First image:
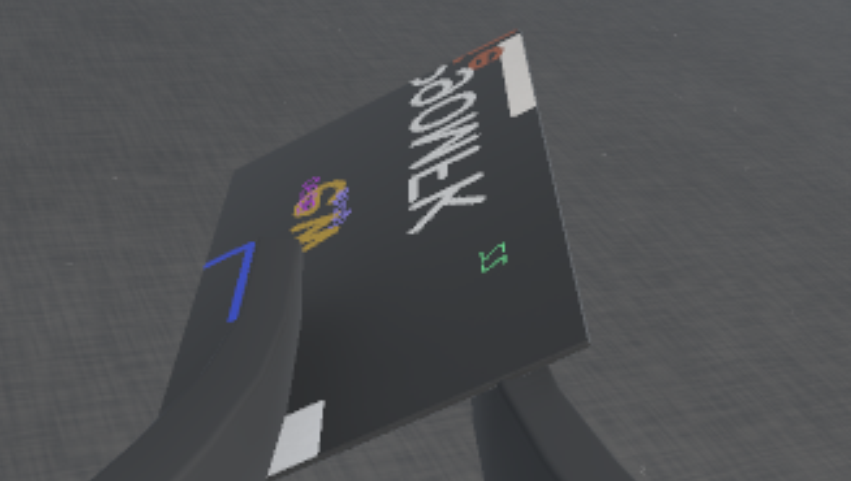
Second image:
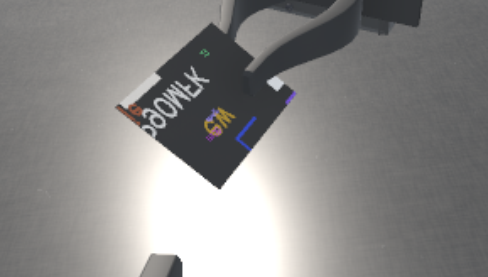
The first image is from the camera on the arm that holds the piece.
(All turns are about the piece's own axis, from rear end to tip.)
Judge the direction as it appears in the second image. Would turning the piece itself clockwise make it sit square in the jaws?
no
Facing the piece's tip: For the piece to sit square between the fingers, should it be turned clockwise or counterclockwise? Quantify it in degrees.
31.5 degrees counterclockwise
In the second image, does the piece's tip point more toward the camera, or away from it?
toward
